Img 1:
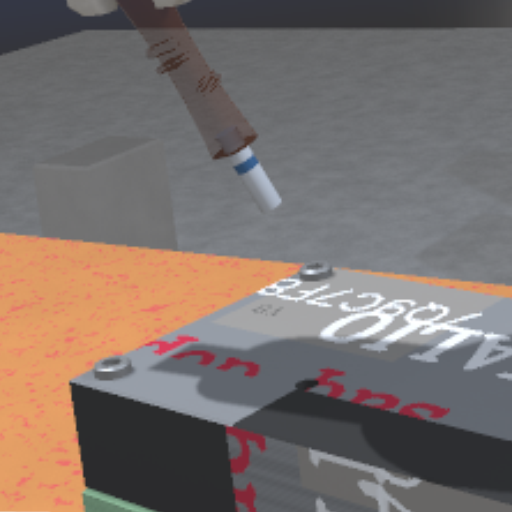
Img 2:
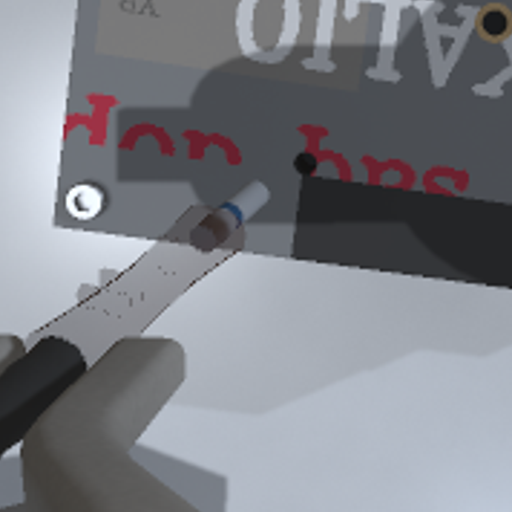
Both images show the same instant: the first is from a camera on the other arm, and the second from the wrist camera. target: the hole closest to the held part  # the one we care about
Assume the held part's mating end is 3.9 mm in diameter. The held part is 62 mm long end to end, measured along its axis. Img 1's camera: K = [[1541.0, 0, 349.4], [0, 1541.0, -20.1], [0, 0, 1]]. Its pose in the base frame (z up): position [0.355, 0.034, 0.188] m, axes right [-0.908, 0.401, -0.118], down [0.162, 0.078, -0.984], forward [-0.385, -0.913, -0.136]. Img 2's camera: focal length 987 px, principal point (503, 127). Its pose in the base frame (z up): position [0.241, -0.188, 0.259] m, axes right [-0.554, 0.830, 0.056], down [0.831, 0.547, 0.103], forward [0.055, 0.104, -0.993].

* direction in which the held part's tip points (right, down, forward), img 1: [0.50, 0.85, 0.17]
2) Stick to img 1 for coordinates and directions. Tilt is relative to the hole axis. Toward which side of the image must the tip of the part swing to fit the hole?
Left
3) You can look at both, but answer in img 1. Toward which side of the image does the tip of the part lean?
Right
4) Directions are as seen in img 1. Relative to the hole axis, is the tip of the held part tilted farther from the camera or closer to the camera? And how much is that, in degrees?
farther, 1 degree
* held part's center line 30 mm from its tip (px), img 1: (176, 51)
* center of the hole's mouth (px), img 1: (306, 384)
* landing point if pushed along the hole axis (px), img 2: (290, 163)
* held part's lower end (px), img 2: (257, 192)
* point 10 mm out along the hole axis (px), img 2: (296, 172)
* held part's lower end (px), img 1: (271, 206)
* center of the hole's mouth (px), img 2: (305, 163)
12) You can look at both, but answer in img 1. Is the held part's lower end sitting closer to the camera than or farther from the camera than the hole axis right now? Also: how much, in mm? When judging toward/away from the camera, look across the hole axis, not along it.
farther, 1.6 mm
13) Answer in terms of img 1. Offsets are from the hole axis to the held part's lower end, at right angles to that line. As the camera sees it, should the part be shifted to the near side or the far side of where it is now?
the near side
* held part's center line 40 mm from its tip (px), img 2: (77, 348)
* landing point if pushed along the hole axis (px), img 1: (294, 382)
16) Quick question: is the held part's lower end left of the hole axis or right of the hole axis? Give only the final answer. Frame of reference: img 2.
left
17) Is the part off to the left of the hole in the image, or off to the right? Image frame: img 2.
It's off to the left.
